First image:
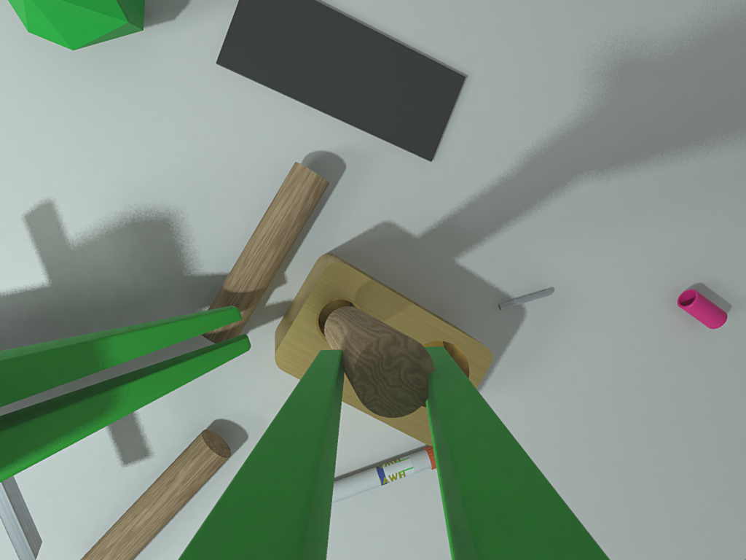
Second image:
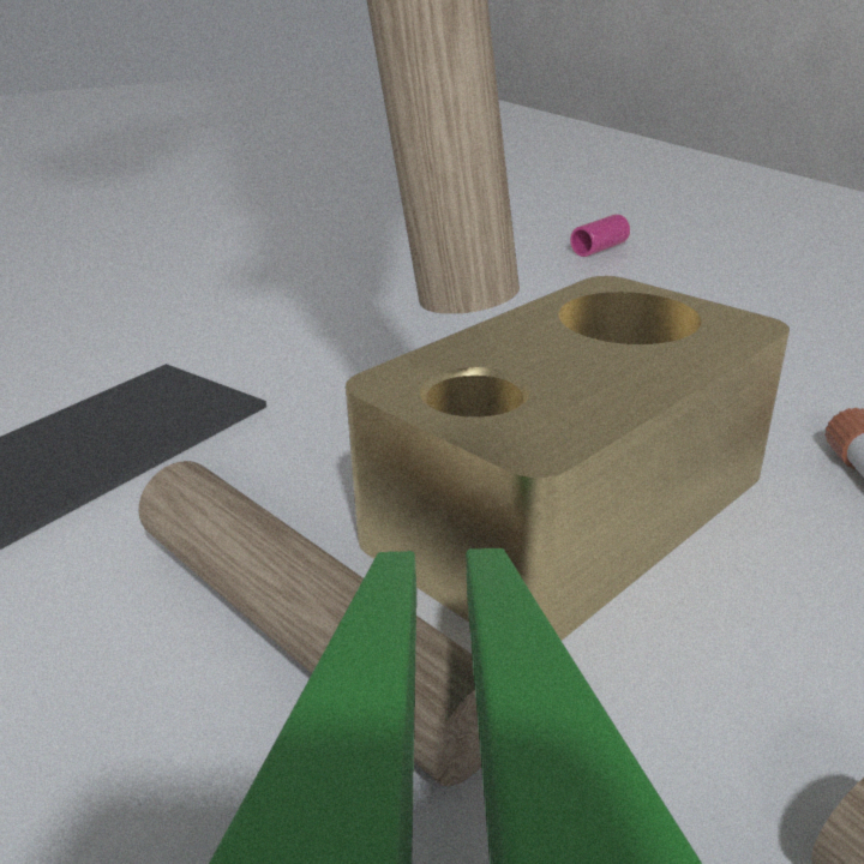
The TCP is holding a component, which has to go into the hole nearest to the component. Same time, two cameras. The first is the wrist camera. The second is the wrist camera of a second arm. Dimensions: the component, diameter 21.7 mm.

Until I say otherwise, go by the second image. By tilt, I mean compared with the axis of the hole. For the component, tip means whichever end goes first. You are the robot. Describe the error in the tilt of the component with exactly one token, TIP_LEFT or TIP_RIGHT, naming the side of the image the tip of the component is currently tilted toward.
TIP_RIGHT

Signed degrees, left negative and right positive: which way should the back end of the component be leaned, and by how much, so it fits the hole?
+8°

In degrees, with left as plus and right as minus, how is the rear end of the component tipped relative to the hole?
+8°

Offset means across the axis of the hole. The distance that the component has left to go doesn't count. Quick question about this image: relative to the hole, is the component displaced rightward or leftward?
It's displaced leftward.

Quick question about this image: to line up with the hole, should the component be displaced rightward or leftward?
It should be displaced rightward.

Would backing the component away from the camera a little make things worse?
Yes

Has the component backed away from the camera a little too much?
Yes

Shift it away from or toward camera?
Toward
